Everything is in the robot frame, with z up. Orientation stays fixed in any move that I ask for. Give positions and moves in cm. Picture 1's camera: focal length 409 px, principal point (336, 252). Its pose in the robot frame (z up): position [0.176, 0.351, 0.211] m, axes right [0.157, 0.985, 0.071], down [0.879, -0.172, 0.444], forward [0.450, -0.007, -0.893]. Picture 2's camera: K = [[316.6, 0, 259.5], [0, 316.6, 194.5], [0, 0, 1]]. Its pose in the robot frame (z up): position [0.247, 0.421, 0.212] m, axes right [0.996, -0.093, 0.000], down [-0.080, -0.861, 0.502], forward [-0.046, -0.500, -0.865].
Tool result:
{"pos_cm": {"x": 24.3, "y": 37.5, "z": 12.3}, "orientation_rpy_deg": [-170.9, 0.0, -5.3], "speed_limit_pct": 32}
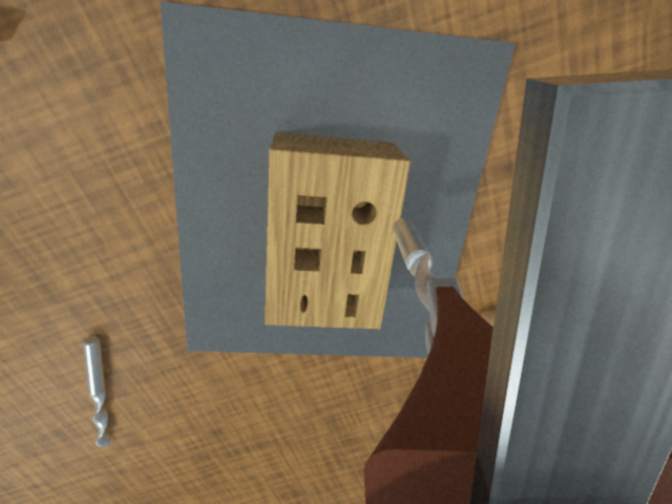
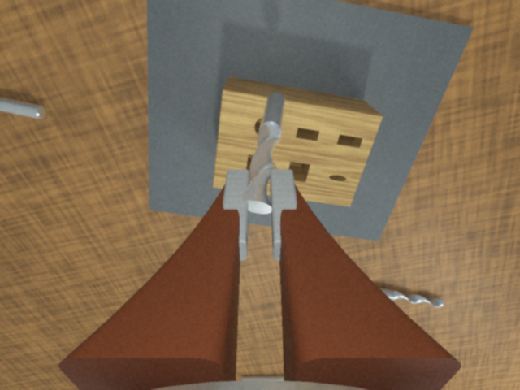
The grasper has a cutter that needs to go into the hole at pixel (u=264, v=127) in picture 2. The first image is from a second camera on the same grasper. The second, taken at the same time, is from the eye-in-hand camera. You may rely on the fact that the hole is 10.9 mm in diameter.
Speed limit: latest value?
32%

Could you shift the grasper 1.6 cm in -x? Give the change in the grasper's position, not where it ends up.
{"x": -1.6, "y": 0.0, "z": 0.0}

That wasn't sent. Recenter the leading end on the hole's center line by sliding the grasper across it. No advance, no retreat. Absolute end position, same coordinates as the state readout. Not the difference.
{"x": 23.6, "y": 36.0, "z": 12.3}
